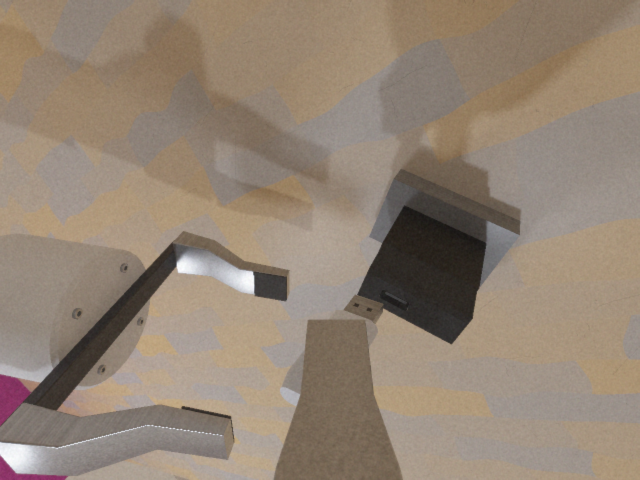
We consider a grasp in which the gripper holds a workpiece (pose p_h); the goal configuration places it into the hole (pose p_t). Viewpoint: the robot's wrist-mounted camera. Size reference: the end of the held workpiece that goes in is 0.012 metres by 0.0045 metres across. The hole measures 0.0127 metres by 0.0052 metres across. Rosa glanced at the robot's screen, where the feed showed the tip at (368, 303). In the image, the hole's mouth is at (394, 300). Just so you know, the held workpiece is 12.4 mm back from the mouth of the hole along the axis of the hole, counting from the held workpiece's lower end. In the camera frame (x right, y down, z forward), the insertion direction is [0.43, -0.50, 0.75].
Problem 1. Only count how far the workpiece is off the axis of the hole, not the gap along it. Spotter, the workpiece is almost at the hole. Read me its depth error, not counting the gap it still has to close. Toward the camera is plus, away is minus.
+4.3 mm
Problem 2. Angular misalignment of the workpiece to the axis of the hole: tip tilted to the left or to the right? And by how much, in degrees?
Right, 5°
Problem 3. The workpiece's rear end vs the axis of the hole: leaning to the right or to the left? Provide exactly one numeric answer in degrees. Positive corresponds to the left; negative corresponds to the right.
+5
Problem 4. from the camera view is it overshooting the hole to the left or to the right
to the left
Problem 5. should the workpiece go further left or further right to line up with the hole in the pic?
further right
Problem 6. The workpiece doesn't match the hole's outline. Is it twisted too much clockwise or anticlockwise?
anticlockwise
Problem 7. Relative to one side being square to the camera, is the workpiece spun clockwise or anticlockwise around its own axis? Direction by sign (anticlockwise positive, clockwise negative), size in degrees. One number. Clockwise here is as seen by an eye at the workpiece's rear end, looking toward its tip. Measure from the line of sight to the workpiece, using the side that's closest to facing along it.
+23
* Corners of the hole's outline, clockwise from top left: (382, 289), (411, 303), (406, 311), (378, 297)
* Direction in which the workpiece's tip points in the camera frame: [0.50, -0.46, 0.73]
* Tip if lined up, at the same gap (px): (385, 320)
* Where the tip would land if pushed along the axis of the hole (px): (378, 284)
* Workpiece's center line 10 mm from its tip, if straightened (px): (359, 320)
